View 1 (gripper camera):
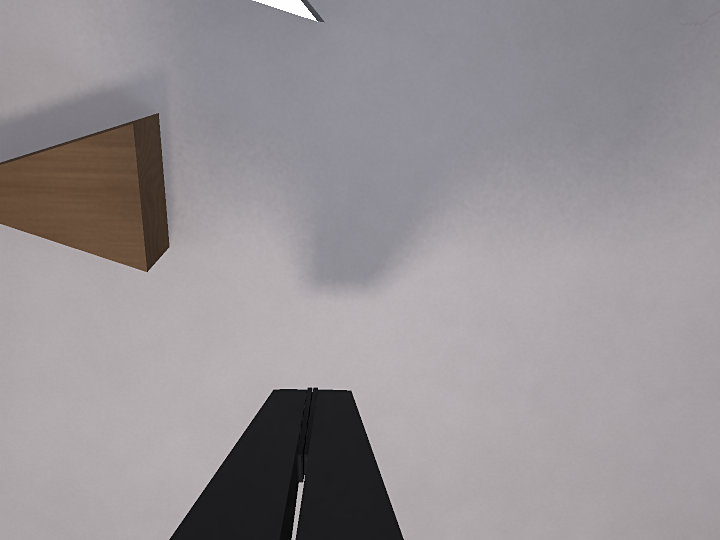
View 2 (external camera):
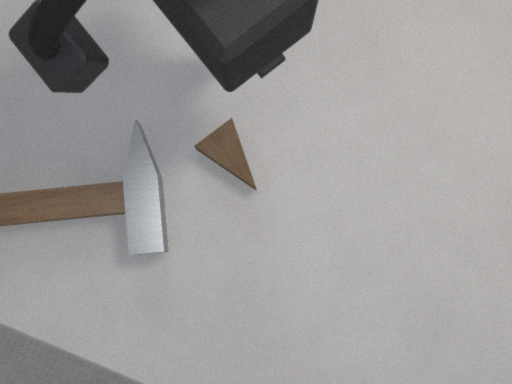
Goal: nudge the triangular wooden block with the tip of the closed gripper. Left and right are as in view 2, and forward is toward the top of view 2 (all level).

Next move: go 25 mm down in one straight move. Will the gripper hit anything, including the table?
No
